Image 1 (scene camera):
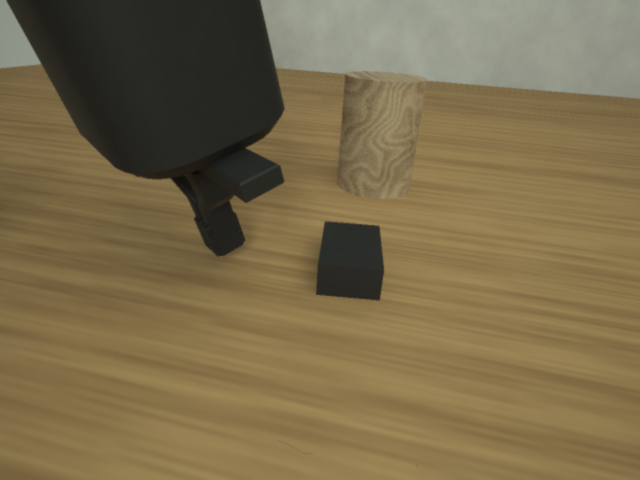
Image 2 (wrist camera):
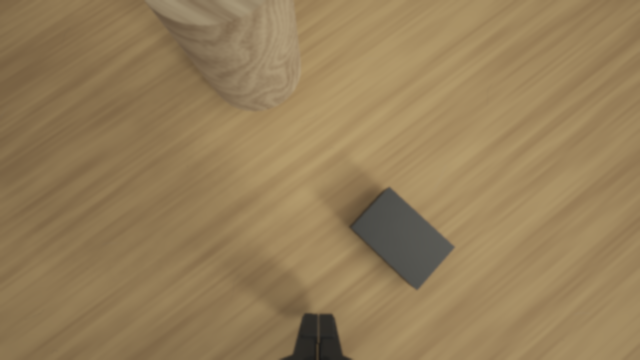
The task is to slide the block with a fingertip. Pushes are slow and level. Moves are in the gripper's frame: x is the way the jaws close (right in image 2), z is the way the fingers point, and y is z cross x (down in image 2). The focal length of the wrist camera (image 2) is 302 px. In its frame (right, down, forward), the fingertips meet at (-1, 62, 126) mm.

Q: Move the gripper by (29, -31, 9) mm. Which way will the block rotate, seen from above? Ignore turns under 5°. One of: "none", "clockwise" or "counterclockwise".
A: none

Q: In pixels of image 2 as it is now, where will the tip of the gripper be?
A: (387, 249)

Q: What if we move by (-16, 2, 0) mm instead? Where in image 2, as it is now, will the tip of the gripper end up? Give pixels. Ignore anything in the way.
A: (279, 332)
